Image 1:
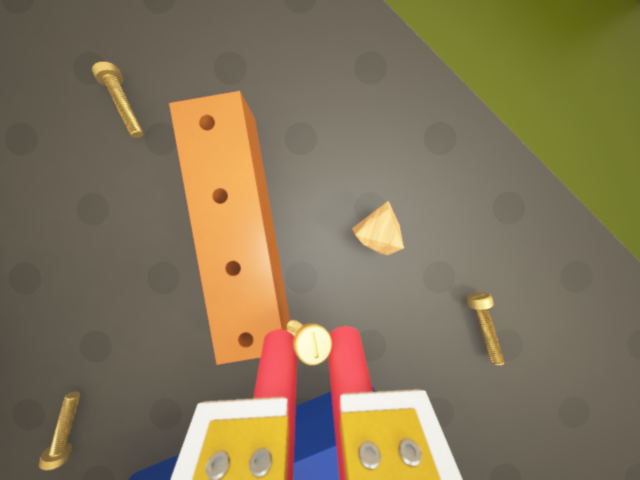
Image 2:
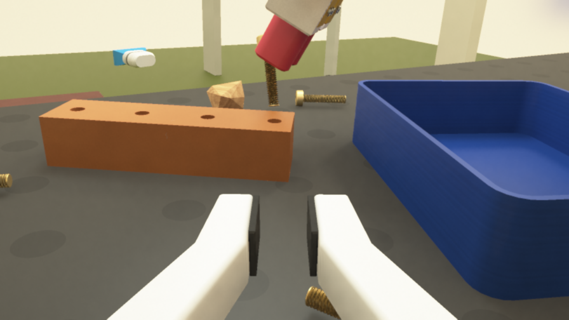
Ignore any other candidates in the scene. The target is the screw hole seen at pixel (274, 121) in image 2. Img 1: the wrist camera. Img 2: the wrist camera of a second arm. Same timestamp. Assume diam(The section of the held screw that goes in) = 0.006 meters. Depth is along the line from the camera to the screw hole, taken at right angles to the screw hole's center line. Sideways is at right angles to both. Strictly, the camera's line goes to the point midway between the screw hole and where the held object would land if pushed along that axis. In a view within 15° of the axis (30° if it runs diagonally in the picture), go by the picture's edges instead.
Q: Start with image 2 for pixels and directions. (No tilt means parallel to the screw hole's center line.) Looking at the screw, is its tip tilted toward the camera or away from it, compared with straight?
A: toward
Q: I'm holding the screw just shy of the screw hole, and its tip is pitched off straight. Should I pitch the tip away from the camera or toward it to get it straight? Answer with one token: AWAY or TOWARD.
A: AWAY
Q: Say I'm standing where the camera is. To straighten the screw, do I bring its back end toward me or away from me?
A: Toward
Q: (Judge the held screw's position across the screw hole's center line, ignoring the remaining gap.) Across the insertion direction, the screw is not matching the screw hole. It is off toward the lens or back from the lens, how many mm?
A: Back from the lens, 22.1 mm.
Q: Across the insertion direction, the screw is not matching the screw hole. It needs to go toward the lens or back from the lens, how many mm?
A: Toward the lens, 22.1 mm.
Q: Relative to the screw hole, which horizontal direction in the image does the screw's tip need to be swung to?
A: Left
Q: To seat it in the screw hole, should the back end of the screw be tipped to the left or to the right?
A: right
